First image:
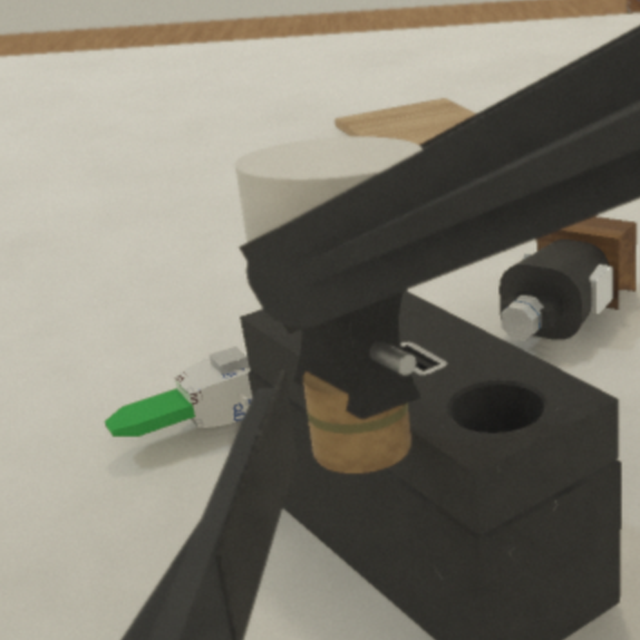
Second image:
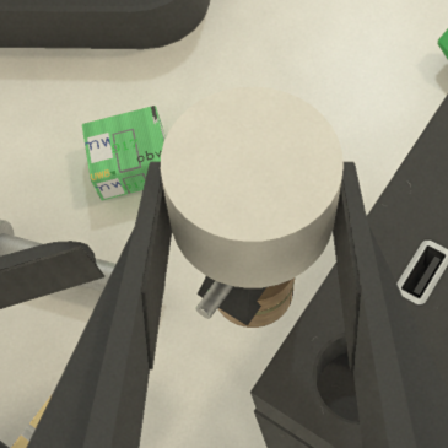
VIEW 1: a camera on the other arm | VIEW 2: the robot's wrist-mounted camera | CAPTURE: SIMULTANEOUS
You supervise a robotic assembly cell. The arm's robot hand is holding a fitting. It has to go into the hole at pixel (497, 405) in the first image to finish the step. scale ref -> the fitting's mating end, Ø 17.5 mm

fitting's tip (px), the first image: (362, 450)
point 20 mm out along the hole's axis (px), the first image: (491, 312)
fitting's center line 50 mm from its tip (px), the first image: (332, 174)
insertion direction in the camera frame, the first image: [0.04, 0.86, 0.51]
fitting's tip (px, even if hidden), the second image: (252, 290)
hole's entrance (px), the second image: (360, 375)
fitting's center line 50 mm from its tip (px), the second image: (251, 168)
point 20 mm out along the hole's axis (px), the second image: (362, 343)
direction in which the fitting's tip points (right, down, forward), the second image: [0.00, 0.53, 0.85]
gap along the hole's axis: 1.4 mm
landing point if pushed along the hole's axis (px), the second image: (253, 293)
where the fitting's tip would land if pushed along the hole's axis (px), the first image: (363, 456)
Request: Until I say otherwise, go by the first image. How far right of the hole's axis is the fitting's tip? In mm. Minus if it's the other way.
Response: -25.6
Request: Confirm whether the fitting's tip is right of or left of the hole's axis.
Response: left
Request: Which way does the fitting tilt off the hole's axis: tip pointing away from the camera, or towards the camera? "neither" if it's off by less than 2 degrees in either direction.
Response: towards
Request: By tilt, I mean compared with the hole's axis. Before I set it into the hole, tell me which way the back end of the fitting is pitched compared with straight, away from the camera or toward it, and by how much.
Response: Away from the camera by 5°
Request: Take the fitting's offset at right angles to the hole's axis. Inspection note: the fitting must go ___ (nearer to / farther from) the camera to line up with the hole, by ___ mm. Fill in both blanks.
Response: Farther from, 13.2 mm
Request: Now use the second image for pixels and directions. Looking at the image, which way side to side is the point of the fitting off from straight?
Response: Left
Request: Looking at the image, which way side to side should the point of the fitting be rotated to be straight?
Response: Right
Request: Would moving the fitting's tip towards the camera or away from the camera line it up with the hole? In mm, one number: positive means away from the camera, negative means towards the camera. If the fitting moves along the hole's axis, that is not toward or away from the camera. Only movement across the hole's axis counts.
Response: -20.5
